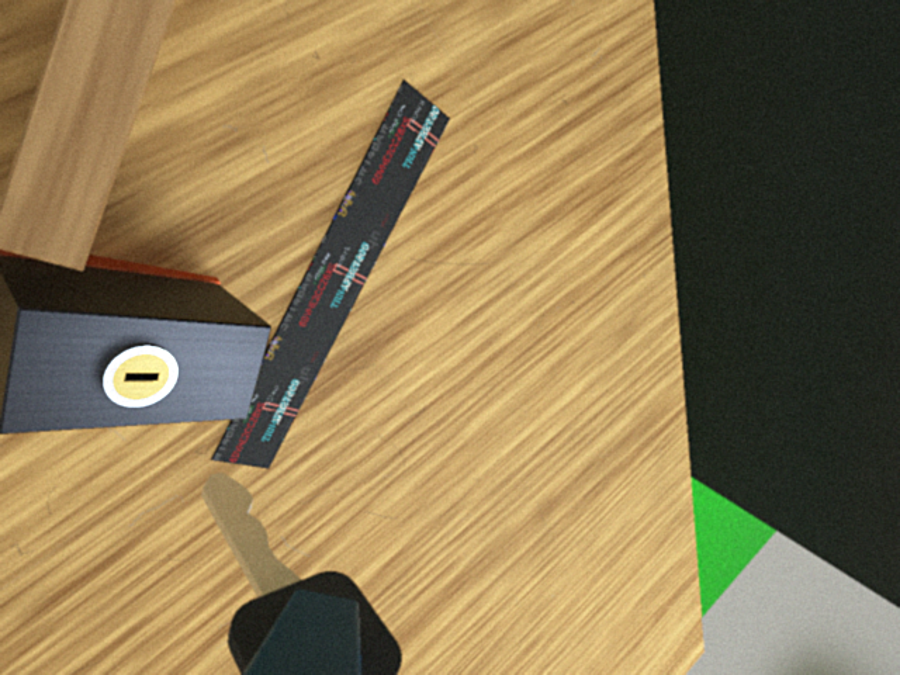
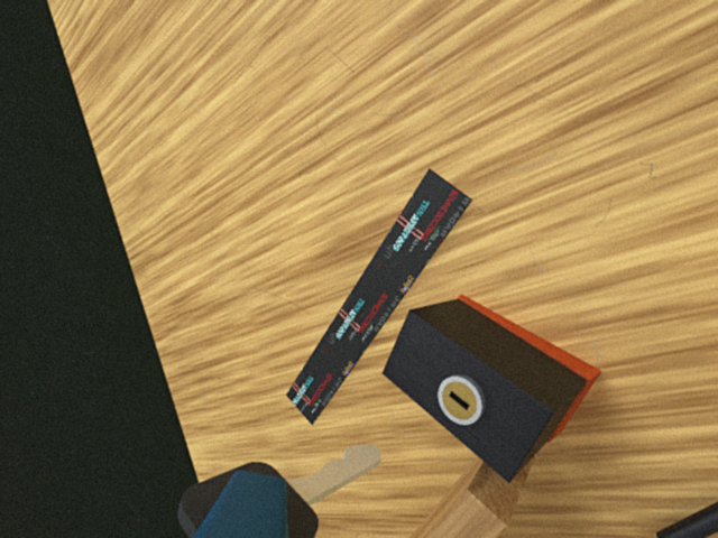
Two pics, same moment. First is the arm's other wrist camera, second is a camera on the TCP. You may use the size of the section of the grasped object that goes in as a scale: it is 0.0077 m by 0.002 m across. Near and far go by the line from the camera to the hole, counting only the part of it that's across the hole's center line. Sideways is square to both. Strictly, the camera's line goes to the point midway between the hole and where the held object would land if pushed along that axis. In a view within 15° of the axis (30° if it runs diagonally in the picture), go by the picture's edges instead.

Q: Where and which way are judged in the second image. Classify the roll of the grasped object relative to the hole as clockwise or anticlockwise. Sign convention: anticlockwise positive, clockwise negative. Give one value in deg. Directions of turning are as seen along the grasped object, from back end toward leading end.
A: 6
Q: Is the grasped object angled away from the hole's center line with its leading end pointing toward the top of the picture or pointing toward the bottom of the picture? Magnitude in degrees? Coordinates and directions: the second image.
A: 2° down
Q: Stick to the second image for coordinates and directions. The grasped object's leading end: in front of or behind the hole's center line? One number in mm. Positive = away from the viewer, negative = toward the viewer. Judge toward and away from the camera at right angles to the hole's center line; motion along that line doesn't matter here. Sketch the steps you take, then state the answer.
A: The second image: leading end at x=375, y=450, hole at x=459, y=400
The first image: leading end at x=215, y=477, hole at x=142, y=377
Let g be the gap along the axis, d the offset away from the second image's camera, and s the offset downward in the second image
s ≈ 0.0 mm
In the second image it looks 26.4 mm out along the axis: 0.56 g + 0.83 d = 26.4
In the first image it looks 24.6 mm out along the axis: 0.52 g - 0.38 d - 0.76 s = 24.6
Solving: g = 47.3 mm, d = -0.1 mm
So: -0.1
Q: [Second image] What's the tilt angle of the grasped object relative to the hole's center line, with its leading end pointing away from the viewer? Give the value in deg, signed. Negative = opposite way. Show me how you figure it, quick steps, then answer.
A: If it were straight, the grasped object would be seen about 46° from end-on
It's seen about 41° from end-on
Its back end leans 46 - 41 = 5° toward the viewer, so its leading end points away from the viewer
So: 5
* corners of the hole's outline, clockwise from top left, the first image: x=125, y=372, x=159, y=372, x=157, y=381, x=123, y=381
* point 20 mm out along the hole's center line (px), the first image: x=169, y=413
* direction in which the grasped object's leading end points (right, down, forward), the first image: [-0.64, -0.47, 0.61]
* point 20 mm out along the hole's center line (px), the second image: x=429, y=418
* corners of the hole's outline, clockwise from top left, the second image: x=451, y=390, x=470, y=405, x=467, y=410, x=448, y=395
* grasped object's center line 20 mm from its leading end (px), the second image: x=325, y=476
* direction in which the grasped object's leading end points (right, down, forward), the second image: [0.62, 0.02, 0.78]
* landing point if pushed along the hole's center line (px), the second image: x=459, y=400
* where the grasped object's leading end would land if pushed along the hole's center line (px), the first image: x=142, y=377
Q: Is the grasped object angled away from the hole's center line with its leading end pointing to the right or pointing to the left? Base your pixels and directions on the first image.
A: right
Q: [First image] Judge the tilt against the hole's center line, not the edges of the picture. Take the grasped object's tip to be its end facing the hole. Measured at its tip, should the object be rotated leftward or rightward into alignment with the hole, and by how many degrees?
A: Leftward, 4°
